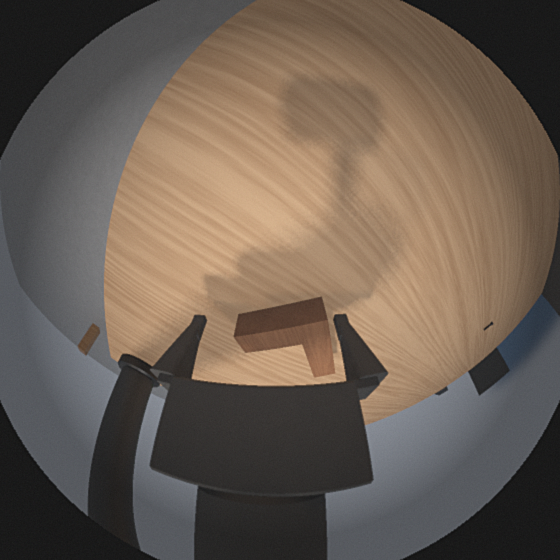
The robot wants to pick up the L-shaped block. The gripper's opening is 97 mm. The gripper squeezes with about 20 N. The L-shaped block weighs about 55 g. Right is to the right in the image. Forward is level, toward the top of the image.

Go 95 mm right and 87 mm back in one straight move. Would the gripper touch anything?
Yes.
